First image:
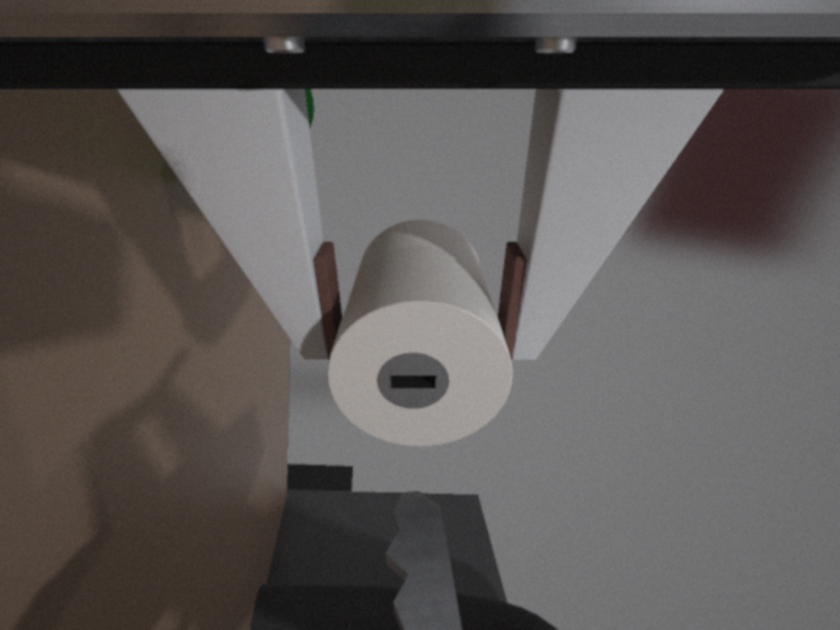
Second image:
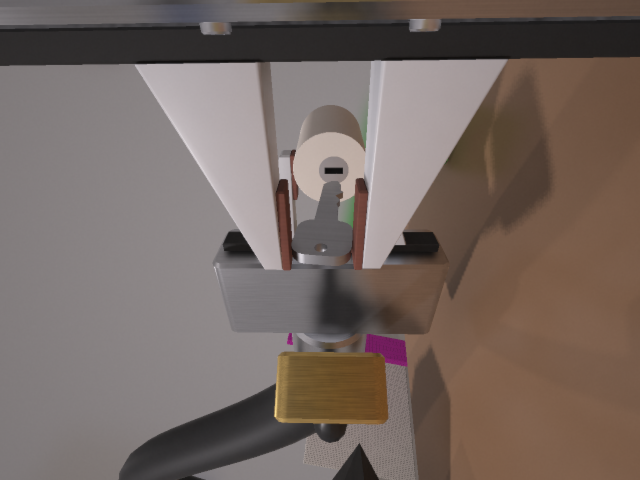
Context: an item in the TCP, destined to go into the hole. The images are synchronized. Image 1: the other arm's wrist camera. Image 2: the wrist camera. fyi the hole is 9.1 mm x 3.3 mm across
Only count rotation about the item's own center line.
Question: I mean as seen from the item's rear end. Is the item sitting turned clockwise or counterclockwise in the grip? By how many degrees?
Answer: 0 degrees
